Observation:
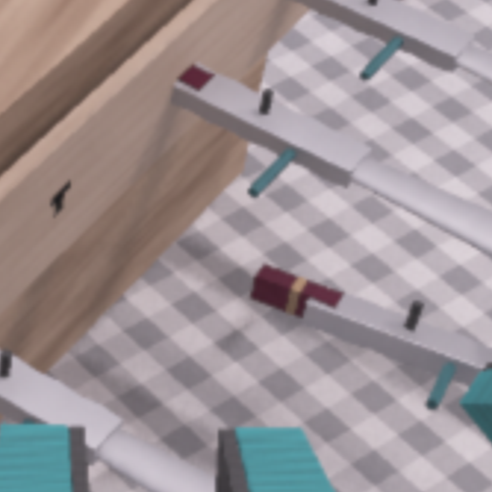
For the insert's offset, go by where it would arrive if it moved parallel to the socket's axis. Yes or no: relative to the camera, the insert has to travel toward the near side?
Yes
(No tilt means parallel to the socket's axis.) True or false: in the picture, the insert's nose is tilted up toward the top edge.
False
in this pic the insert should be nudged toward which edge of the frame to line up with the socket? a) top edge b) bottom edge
b
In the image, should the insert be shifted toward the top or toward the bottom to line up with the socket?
Toward the bottom
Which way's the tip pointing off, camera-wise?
Toward the camera.
